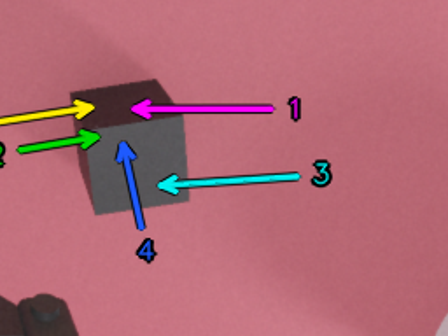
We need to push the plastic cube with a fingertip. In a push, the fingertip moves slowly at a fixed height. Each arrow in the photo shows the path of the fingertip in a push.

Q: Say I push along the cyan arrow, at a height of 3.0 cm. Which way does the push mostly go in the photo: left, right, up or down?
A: left

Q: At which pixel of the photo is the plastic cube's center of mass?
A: (126, 144)

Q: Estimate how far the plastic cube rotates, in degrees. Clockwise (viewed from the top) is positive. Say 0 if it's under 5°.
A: 22
